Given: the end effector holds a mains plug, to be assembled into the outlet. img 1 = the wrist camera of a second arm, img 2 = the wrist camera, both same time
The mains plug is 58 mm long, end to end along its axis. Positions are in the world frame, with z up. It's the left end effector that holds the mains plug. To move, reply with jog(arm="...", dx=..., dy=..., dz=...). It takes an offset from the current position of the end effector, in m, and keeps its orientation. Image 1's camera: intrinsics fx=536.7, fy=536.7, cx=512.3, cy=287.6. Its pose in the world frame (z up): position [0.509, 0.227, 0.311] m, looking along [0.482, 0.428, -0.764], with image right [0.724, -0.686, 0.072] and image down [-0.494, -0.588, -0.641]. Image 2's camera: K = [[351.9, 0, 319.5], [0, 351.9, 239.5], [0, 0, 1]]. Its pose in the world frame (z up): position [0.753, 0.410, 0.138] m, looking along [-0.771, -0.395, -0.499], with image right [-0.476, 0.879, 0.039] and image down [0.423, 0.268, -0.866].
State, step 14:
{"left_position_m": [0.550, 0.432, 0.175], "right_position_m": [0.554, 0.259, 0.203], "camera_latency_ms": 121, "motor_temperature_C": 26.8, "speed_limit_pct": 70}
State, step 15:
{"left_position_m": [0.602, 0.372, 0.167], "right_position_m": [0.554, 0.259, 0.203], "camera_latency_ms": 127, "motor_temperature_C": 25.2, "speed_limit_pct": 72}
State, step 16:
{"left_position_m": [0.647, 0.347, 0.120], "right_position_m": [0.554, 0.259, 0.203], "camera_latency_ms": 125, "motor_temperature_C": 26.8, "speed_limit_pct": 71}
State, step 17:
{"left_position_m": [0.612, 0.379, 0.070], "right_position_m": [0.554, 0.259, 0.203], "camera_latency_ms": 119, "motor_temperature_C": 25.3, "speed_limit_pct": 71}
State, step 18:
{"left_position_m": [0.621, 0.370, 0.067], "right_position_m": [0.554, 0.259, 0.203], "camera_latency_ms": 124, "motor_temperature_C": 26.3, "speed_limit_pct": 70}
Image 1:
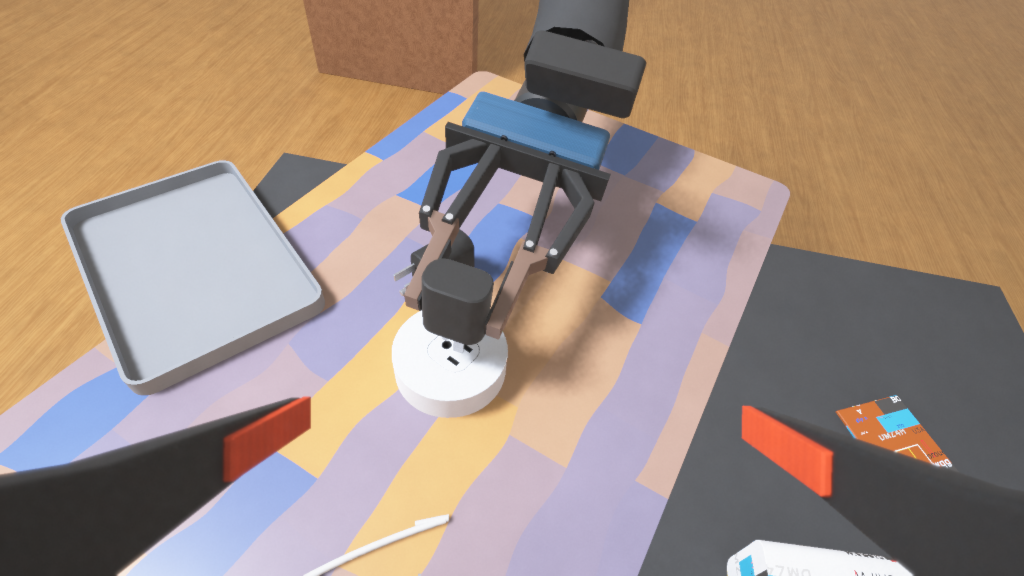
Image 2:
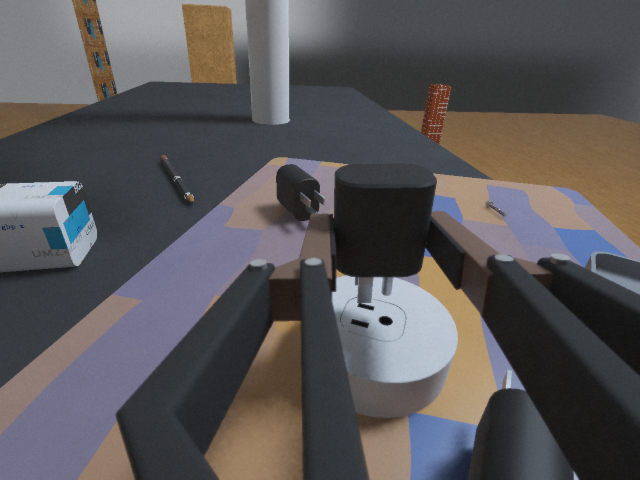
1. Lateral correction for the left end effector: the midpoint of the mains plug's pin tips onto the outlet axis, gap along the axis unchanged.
jog(arm="left", dx=0.001, dy=0.002, dz=0.000)
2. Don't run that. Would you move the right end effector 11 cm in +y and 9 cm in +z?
jog(arm="right", dx=0.000, dy=0.110, dz=0.090)
